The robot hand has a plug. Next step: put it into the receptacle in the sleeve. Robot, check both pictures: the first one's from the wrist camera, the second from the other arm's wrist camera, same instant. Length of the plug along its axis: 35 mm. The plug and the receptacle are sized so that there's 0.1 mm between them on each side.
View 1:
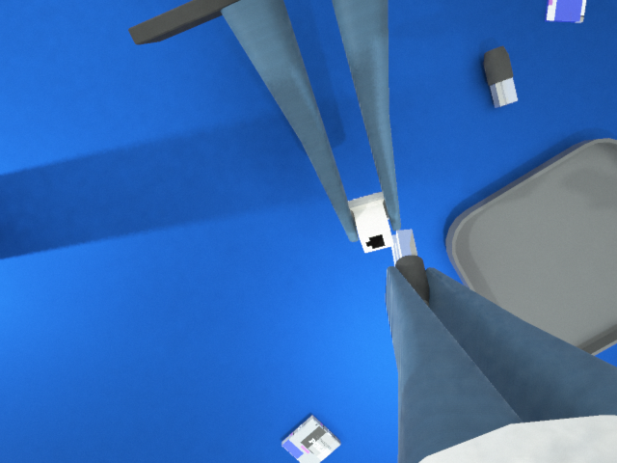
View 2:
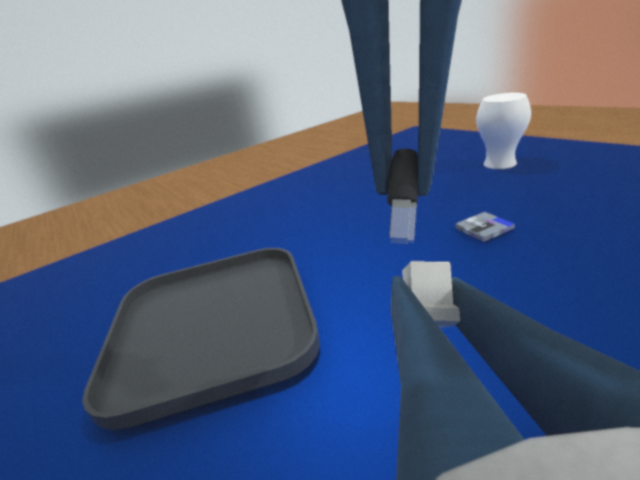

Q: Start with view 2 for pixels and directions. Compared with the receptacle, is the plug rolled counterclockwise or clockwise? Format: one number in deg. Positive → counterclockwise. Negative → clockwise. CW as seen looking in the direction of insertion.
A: -11
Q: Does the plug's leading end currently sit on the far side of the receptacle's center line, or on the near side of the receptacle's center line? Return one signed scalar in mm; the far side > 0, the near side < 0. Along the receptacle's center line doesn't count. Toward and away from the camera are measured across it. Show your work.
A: View 2: tip at (399, 240), receptacle at (425, 265)
View 1: tip at (403, 237), receptacle at (377, 241)
Let g be the gap along the axis, d the offset away from view 2's camera, and s the offset to the right in view 2
s ≈ -9.5 mm
In view 2 it looks 9.9 mm out along the axis: 0.98 g - 0.21 d - 0.01 s = 9.9
In view 1 it looks 0.9 mm out along the axis: 0.85 g + 0.51 d - 0.1 s = 0.9
Solving: g = 7.4 mm, d = -12.4 mm
Answer: -12.4
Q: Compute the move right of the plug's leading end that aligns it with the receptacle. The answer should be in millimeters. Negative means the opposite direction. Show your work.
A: Tip at (399, 240), receptacle at (425, 265)
Gap along the axis ≈ 7.4 mm
Pushed straight in, it lands at (399, 259)
Its miss has a component of 24.9 px left
Scale that way ≈ 2.63 px/mm
Offset = 24.9 / 2.63 = 9.5 mm
Answer: 9.5
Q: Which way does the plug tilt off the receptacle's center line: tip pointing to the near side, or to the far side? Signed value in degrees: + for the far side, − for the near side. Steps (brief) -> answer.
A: Tip at (399, 240)
30 mm back along its center line: (404, 166)
If it were straight, that would be at (396, 169)
The difference has a component of 3.3 px to the near side
At about 1.12 px/mm, that's 3.3 / 1.12 = 2.9 mm
Its tail end leans asin(2.9 / 30) = 6° that way, so its tip points to the far side
Answer: 6
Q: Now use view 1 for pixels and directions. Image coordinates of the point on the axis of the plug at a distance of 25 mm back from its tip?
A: (412, 284)
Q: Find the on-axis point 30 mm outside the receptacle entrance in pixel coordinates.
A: (391, 297)
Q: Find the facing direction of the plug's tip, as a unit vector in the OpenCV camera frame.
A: [0.02, -0.76, 0.64]
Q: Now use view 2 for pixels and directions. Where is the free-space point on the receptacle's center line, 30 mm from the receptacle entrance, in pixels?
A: (421, 196)
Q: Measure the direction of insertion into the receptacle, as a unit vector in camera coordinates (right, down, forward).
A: [-0.02, 0.96, -0.27]
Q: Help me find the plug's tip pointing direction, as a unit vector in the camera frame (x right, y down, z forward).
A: [-0.11, 0.98, -0.15]
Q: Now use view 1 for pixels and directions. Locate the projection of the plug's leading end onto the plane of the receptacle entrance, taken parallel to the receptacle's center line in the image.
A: (399, 224)
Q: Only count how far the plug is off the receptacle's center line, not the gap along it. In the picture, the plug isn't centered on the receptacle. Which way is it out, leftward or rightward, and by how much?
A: Rightward, 12.2 mm
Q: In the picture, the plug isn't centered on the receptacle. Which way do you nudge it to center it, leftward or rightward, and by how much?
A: Leftward, 12.2 mm
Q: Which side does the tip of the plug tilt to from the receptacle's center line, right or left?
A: right
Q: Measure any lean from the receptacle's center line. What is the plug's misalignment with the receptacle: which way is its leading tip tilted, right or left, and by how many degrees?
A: Right, 5 degrees
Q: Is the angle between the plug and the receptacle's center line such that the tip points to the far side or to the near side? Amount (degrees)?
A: far side, 7°
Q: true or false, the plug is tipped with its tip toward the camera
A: false
